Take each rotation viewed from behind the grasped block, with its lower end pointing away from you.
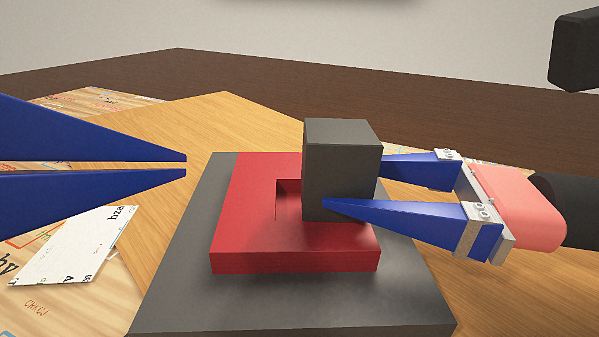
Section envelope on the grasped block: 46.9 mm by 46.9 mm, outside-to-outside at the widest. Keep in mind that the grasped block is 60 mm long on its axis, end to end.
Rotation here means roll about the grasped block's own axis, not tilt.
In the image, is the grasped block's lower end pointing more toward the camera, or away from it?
away

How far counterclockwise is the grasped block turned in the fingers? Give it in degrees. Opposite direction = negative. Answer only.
12

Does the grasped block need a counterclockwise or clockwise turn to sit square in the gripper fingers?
clockwise
